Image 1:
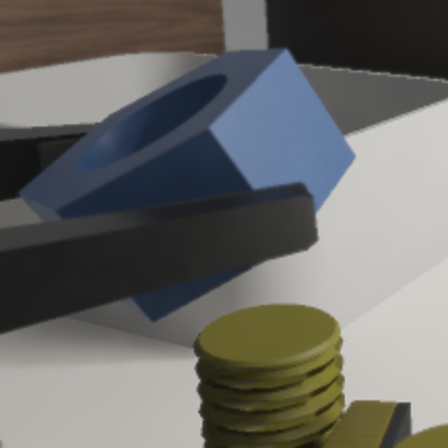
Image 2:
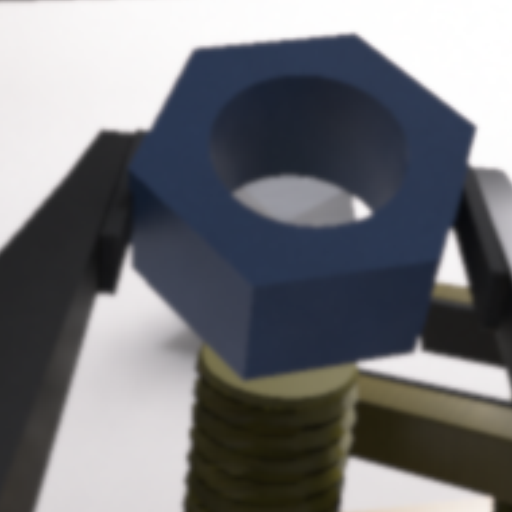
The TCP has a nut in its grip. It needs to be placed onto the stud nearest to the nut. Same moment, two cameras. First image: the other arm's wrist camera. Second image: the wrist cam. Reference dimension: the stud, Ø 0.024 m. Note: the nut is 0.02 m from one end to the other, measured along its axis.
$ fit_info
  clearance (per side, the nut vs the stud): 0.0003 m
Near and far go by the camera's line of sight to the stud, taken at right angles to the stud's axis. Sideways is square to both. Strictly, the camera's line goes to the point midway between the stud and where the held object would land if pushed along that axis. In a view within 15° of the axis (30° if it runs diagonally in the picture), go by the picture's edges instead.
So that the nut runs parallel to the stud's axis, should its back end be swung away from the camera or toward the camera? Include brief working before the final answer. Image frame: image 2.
If it were straight, the nut would be seen about 67° from end-on
It's seen about 37° from end-on
Its back end leans 67 - 37 = 30° toward the camera, so its leading end points away from the camera
Answer: away

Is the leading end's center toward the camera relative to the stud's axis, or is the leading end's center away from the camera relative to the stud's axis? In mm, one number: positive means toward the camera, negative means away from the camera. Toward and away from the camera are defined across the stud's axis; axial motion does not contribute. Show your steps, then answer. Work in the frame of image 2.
Image 2: leading end at (295, 246), stud at (278, 357)
Image 1: leading end at (233, 225), stud at (269, 330)
Let g be the gap along the axis, d the offset away from image 2's camera, and s the offset to the right in image 2
s ≈ 0.5 mm
In image 2 it looks 14.8 mm out along the axis: 0.88 g + 0.48 d = 14.8
In image 1 it looks -4.2 mm across the axis (right is positive): 0.99 d + 0.11 s = -4.2
Solving: g = 19.2 mm, d = -4.3 mm
Answer: 4.3
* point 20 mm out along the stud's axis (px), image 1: (261, 216)
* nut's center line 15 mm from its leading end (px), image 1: (175, 149)
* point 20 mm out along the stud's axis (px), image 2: (293, 228)
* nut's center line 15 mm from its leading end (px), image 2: (305, 174)
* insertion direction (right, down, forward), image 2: [-0.11, 0.94, 0.31]
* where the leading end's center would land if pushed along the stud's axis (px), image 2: (280, 372)
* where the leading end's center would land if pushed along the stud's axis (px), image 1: (242, 336)

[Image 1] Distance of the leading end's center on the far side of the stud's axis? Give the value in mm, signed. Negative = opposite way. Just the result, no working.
-0.9

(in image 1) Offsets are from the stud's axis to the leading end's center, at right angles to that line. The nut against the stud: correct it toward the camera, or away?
away

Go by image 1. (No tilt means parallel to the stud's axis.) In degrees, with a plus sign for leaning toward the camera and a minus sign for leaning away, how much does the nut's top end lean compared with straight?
+4°

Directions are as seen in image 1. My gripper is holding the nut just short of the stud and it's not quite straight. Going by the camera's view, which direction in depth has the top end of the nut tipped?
Toward the camera
